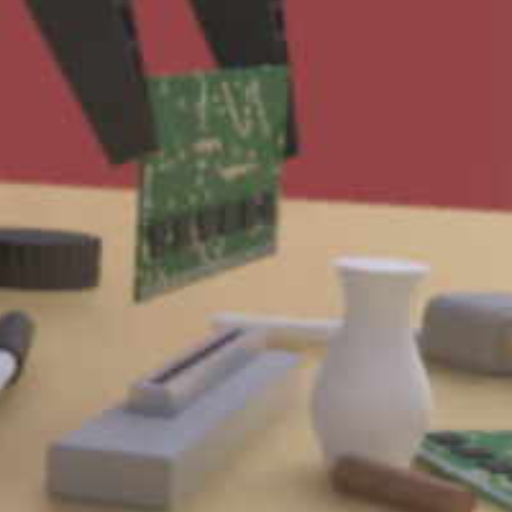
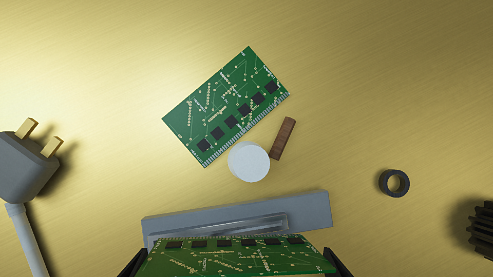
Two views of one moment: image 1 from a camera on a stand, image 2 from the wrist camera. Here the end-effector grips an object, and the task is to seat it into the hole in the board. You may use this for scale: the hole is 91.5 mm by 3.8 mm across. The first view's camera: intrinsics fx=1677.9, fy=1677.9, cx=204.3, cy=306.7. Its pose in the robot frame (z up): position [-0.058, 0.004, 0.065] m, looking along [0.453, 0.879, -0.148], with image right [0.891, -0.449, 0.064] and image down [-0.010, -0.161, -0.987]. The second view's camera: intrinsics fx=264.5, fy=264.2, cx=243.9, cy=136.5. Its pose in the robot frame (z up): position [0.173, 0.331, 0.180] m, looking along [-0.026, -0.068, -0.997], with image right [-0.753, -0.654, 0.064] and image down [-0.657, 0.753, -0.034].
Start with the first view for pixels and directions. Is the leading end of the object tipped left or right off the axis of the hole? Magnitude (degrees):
1° right

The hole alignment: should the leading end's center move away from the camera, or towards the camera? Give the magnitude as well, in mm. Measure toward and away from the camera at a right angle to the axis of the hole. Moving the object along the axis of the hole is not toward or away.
10 mm away

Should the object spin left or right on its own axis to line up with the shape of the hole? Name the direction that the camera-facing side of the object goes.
right

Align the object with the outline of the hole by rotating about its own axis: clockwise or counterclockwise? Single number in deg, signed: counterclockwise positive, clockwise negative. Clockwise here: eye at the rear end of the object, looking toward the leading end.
+8

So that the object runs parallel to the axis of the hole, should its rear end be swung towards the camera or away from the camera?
away

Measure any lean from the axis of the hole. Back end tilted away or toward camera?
toward
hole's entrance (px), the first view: (203, 353)
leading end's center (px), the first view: (211, 276)
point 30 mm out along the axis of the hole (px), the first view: (211, 237)
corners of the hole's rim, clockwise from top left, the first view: (147, 383), (237, 327), (250, 329), (162, 384)
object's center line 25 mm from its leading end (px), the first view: (217, 176)
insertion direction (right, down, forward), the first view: [-0.06, 0.99, 0.15]
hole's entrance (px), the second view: (219, 232)
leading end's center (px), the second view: (231, 236)
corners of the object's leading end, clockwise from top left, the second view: (162, 237), (297, 233), (297, 236), (162, 240)
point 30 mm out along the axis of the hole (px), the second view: (217, 249)
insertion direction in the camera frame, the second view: [-0.06, 0.03, 1.00]
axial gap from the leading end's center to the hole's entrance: 21 mm
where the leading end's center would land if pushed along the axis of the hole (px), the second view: (231, 226)
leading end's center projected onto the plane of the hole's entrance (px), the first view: (206, 360)
